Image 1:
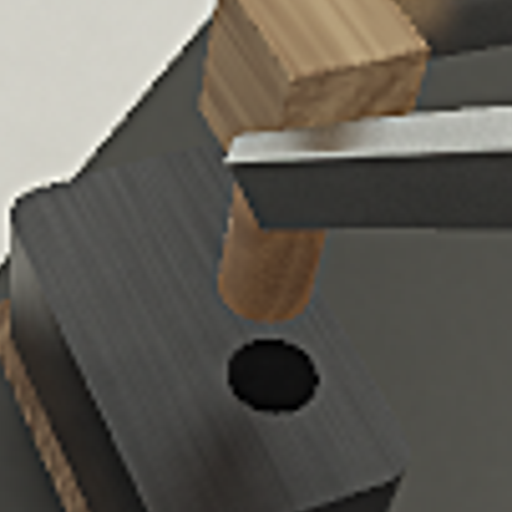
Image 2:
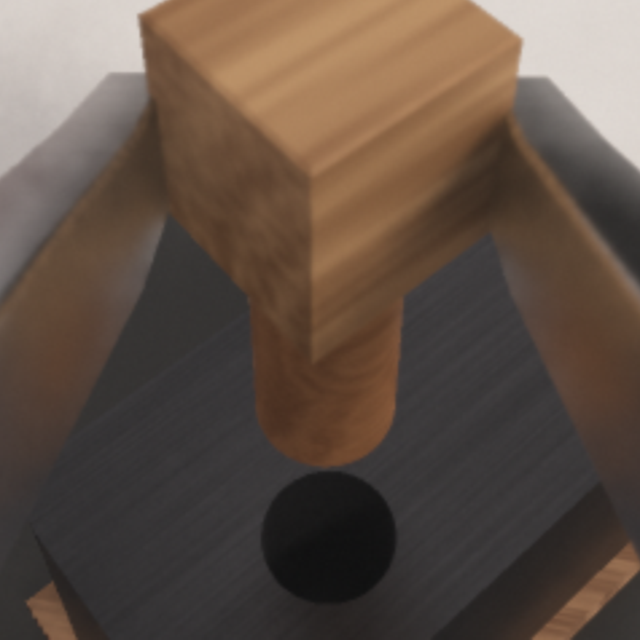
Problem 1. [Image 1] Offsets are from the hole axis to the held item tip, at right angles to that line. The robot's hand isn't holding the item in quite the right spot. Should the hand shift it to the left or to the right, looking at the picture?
It should shift it to the right.
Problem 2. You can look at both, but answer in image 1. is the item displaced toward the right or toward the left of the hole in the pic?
toward the left
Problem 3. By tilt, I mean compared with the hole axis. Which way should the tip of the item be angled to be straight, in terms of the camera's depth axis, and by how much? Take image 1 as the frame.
Away from the camera, 2°
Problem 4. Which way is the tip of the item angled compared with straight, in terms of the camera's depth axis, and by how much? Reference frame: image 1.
Toward the camera, 2°
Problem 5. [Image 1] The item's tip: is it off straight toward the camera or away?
Toward, by 2°.
